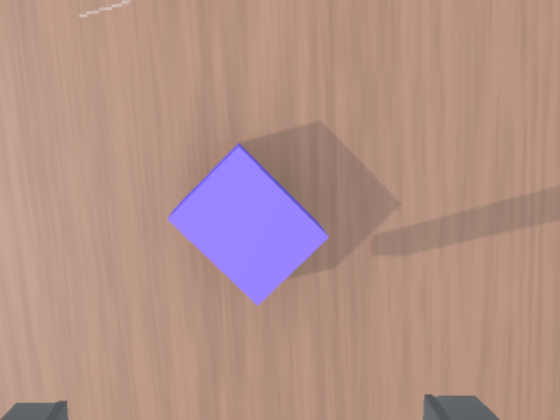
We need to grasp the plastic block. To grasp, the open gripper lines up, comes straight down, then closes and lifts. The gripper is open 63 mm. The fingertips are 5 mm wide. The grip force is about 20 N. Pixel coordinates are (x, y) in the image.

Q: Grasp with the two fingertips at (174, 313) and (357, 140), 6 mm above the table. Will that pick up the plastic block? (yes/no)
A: yes
